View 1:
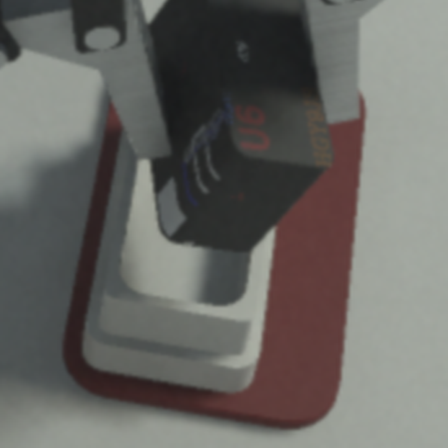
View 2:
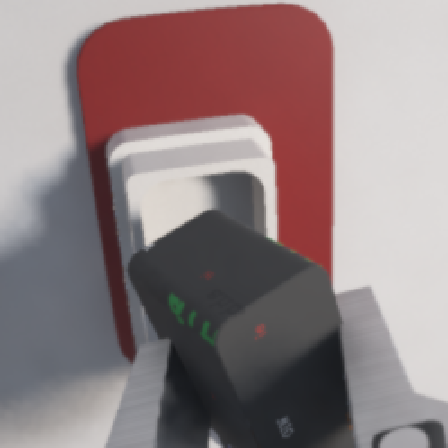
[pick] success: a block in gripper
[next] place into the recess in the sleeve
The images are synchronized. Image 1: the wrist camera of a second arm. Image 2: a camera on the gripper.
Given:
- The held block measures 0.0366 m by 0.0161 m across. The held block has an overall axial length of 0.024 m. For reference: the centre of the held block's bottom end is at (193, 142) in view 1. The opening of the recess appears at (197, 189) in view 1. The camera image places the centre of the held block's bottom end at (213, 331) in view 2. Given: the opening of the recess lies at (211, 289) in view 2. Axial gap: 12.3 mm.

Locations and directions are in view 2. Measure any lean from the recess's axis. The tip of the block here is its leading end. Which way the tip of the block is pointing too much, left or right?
It points too much to the left.
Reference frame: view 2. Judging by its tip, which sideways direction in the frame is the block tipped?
Left
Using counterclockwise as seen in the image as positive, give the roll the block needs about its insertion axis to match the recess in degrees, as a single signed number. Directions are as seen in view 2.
-16
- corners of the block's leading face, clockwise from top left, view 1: (131, 34), (224, 50), (259, 255), (159, 243)
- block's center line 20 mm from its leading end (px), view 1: (253, 68)
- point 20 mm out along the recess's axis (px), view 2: (237, 356)
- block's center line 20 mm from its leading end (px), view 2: (290, 393)
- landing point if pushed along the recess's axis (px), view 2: (199, 292)
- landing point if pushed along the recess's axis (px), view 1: (185, 188)
